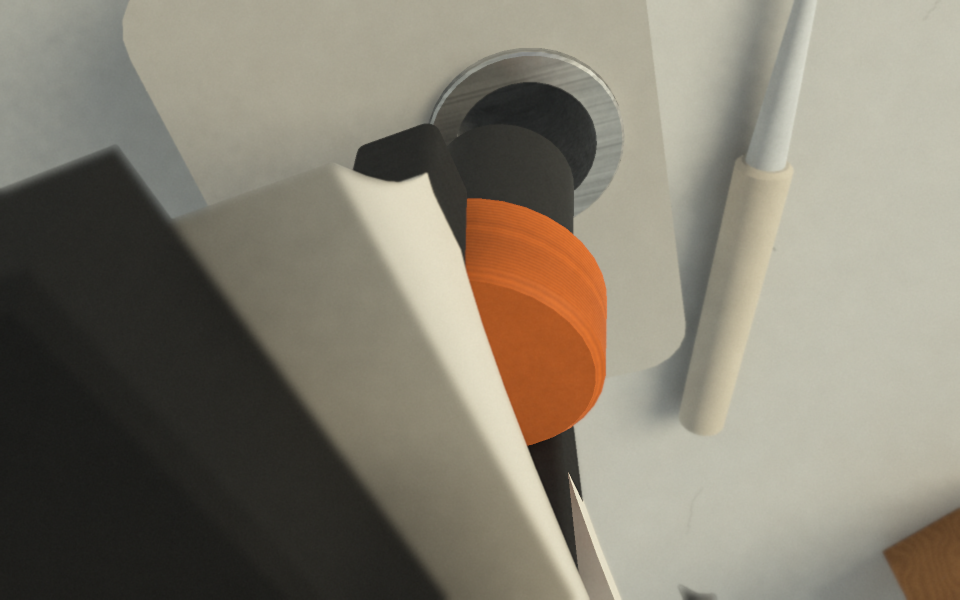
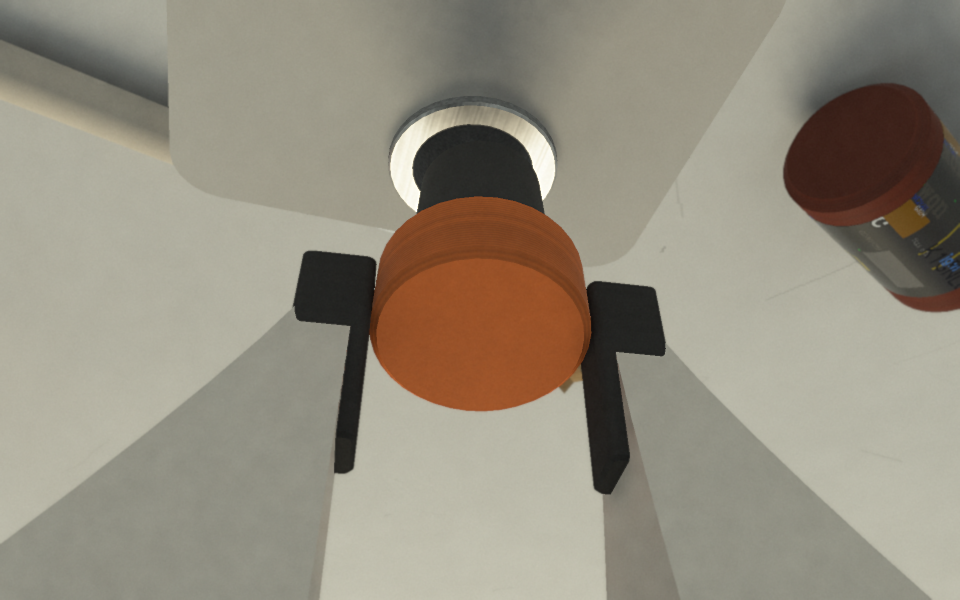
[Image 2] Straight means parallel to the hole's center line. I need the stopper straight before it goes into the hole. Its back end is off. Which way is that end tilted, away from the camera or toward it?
Toward the camera.

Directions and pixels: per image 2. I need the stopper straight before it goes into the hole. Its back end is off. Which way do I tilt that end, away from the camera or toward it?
Away from the camera.

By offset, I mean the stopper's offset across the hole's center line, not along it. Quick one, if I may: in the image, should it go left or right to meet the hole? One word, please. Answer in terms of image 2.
left

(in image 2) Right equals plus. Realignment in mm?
-1.3 mm

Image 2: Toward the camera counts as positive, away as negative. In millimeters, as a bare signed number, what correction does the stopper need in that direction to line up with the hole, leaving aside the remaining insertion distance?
-3.6

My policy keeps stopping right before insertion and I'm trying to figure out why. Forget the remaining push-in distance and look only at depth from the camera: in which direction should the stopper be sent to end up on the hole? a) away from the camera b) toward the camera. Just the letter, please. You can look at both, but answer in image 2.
a
